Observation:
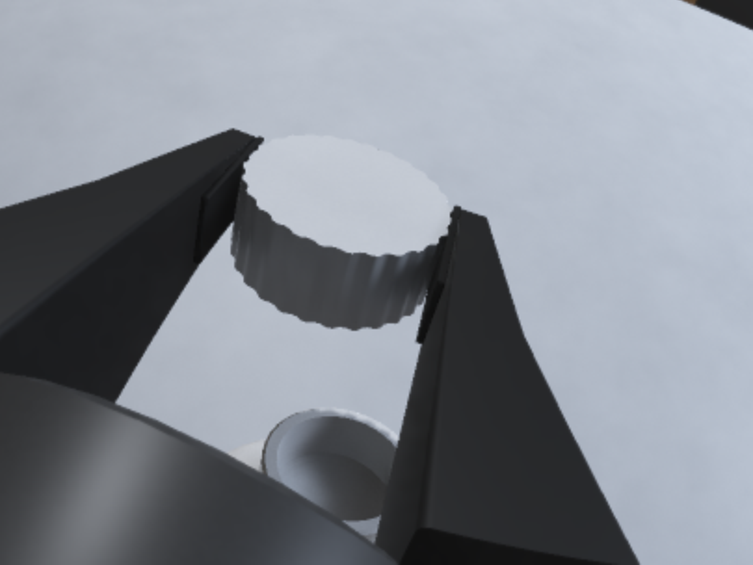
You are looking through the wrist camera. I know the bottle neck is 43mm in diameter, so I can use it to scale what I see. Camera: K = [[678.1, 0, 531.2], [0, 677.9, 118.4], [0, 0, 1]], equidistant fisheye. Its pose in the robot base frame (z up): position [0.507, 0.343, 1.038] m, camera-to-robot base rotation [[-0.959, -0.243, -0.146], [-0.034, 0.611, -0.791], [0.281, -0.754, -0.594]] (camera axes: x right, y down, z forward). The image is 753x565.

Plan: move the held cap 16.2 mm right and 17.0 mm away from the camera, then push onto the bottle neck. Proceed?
No. That move goes the wrong way. Shift the held cap 16.2 mm right and 17.0 mm toward the camera. Then guide it straight on.
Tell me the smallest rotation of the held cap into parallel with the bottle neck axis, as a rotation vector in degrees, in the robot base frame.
[0, 0, 0]
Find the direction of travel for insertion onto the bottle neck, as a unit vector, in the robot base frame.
[0.07, 0.29, -0.96]
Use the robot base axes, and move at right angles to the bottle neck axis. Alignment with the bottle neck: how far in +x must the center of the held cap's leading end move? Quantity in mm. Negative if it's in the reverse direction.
-16.2
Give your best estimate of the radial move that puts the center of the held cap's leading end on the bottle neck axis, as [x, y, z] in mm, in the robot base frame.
[-16.2, 16.6, 3.8]
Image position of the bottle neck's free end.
[342, 466]
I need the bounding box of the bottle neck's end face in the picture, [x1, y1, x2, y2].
[265, 408, 417, 530]
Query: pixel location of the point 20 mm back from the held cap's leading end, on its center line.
[349, 188]
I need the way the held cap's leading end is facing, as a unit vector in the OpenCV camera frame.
[-0.34, 0.88, 0.33]
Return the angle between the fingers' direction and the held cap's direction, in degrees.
90°
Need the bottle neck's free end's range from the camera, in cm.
18.8 cm
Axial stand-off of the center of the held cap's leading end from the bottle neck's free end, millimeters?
53.2 mm
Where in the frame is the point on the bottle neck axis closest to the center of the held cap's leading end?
[386, 324]
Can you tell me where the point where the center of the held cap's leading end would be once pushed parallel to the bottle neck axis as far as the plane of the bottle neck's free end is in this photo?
[296, 404]
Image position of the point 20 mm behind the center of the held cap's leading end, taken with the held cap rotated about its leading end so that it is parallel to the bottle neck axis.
[349, 188]
